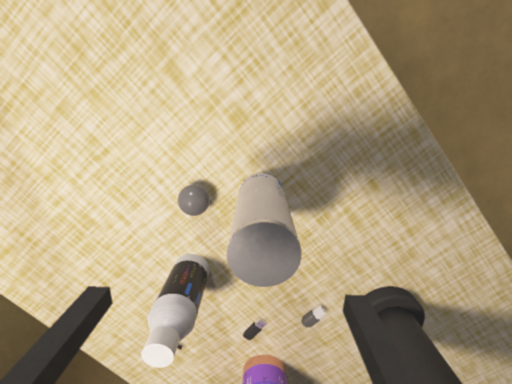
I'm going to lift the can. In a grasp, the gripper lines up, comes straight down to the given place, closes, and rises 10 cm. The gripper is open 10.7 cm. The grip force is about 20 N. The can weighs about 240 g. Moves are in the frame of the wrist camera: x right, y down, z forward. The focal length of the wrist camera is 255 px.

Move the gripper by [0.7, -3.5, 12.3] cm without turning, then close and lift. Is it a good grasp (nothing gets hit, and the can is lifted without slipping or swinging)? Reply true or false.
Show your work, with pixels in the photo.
Open fingertips: [193, 205] and [306, 209]
Their height above the table: 6.6 cm
Way in: clear.
The fingers overlap it by 6.8 cm from their tips.
Width at the pads: 5.1 cm
Once gripped, the pads press on it about 15° from head-on.
Weight: about 240 g
Center of mass: [262, 216], 0.9 cm horizontally from the middle of where it's gripped
The pads can hold that.
Answer: true
